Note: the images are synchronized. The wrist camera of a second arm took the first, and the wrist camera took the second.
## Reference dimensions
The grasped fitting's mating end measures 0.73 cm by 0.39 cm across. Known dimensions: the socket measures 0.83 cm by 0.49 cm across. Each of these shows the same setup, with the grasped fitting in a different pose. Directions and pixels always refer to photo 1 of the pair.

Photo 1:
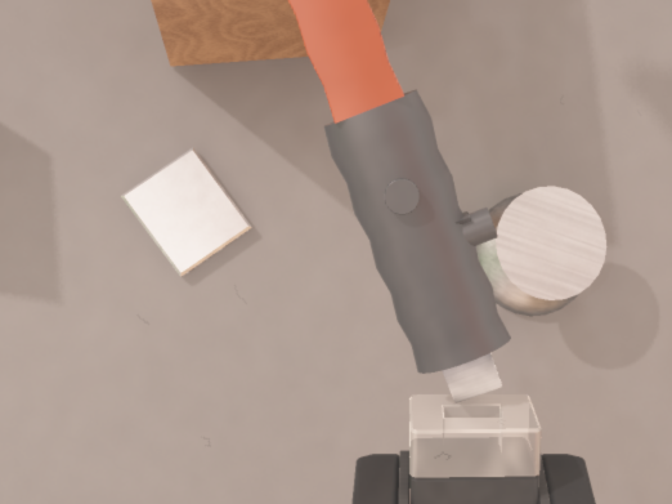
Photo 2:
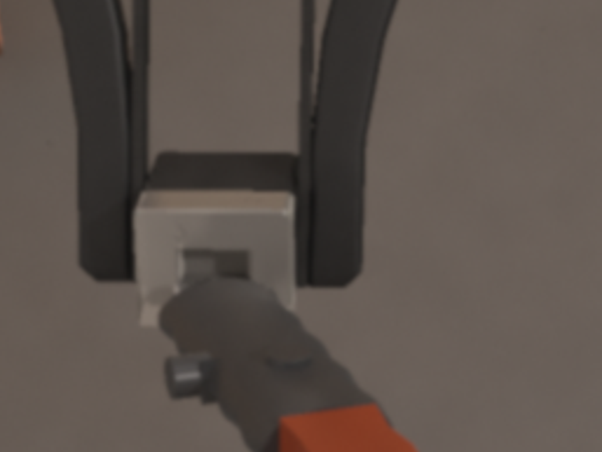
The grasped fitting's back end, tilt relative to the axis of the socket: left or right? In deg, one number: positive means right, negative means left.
-20

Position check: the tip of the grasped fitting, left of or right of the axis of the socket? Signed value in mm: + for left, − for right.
-0.7

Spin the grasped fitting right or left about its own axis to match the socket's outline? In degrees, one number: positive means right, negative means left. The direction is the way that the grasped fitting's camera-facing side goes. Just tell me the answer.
0

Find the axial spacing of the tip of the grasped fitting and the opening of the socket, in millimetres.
2.3

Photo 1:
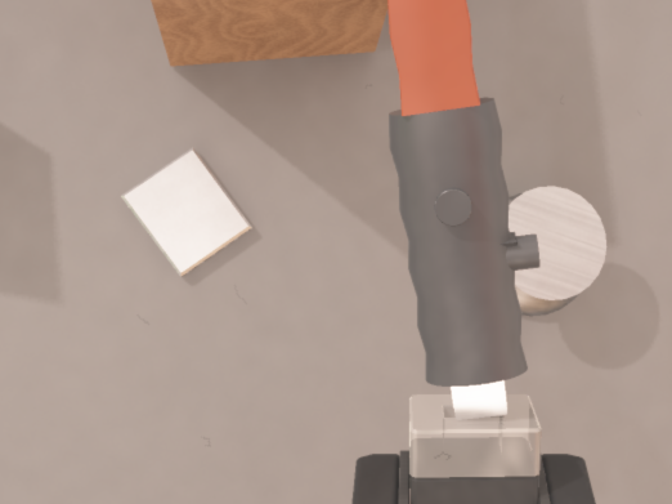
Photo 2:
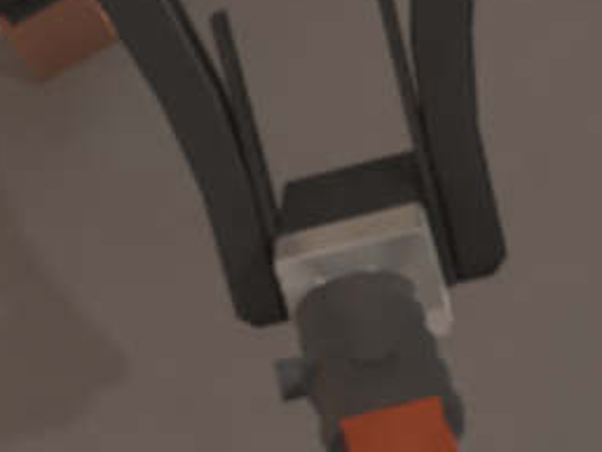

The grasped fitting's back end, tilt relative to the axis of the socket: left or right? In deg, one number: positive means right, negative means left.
-8

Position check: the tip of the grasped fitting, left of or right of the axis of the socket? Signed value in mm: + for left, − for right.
-1.3

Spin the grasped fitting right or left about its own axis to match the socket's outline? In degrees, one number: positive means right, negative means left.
3

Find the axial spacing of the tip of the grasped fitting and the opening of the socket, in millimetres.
0.8

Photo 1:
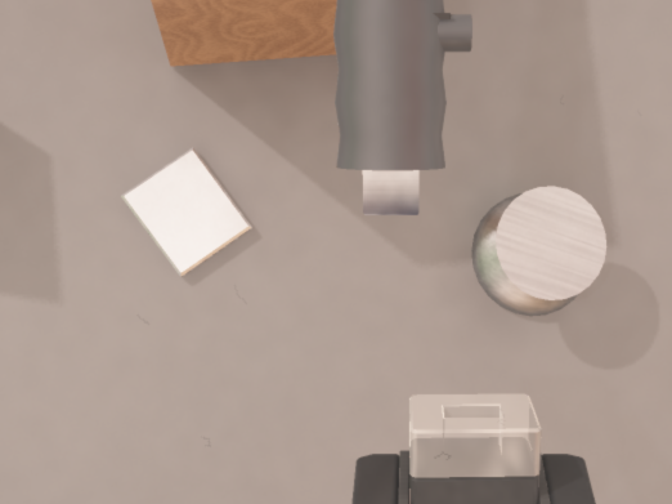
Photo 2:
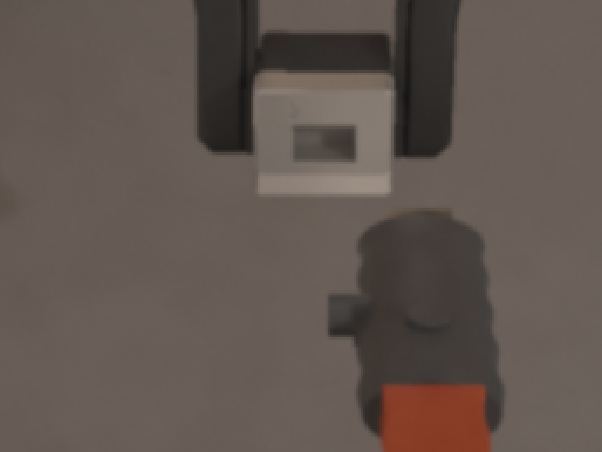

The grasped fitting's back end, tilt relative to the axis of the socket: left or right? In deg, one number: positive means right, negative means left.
0

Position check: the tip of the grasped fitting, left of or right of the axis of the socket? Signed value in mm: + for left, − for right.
11.2

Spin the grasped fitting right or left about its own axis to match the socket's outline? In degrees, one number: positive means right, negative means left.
0

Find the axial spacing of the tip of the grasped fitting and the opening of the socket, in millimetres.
28.9

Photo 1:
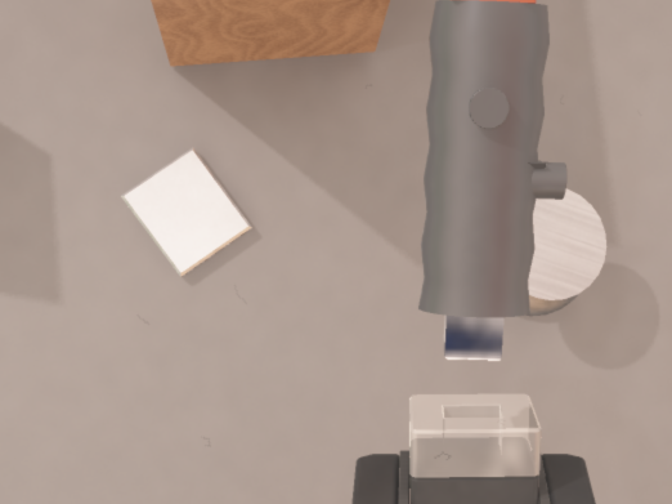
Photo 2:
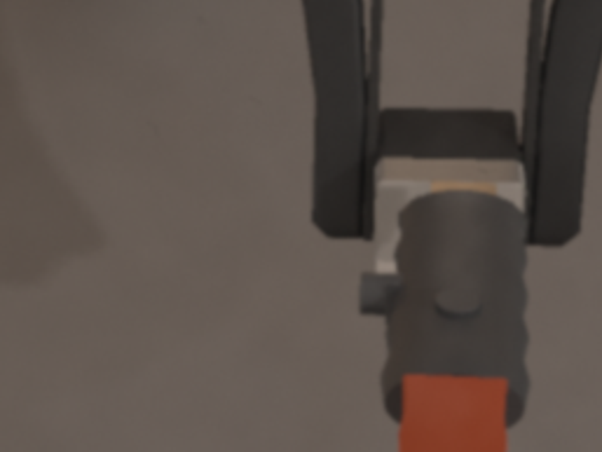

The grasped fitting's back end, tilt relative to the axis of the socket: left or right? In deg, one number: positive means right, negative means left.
2

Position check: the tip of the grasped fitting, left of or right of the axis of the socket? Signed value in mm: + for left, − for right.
0.2

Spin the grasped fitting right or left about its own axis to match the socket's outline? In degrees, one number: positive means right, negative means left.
0

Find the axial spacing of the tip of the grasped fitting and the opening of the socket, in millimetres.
12.0
